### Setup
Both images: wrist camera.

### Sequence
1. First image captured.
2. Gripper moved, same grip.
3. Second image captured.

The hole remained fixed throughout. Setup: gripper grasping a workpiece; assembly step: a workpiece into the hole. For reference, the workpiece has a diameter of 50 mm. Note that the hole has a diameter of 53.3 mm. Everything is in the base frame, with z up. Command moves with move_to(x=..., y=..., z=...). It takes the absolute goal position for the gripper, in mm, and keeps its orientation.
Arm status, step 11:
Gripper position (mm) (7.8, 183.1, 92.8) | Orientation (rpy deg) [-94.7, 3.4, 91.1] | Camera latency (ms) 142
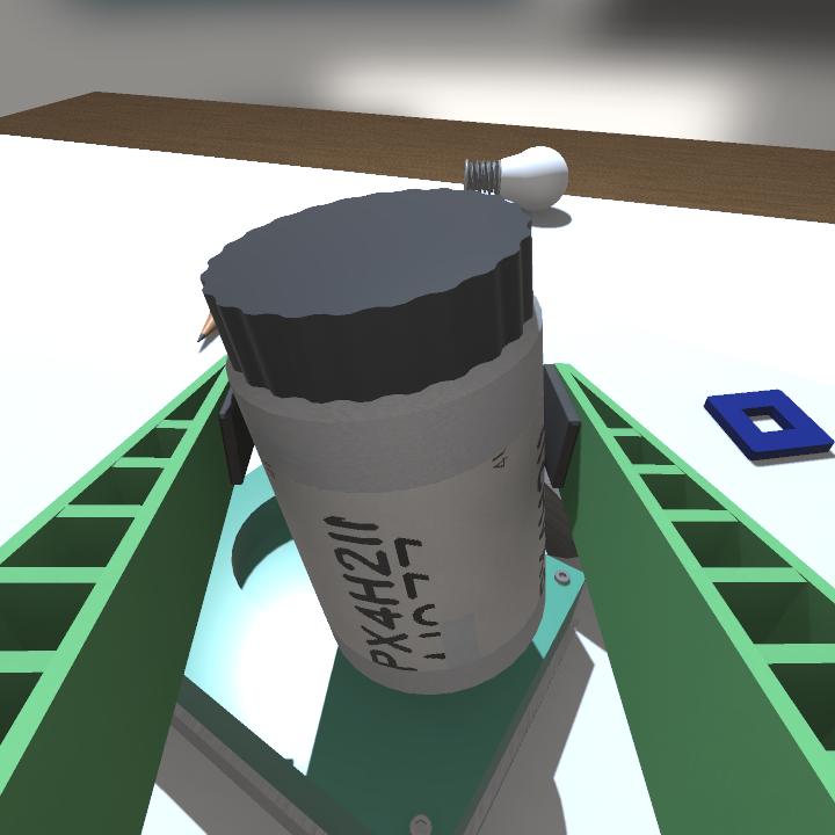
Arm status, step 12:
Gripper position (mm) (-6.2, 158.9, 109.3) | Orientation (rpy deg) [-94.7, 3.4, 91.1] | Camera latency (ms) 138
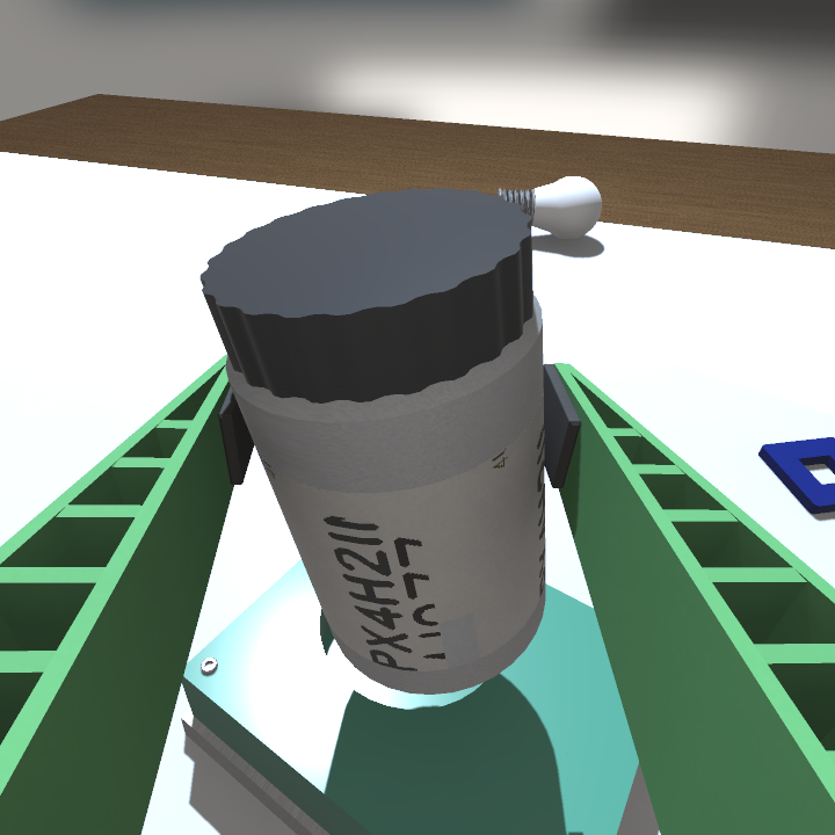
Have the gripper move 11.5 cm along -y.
move_to(x=-6.2, y=43.9, z=109.3)
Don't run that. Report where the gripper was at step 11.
(7.8, 183.1, 92.8)
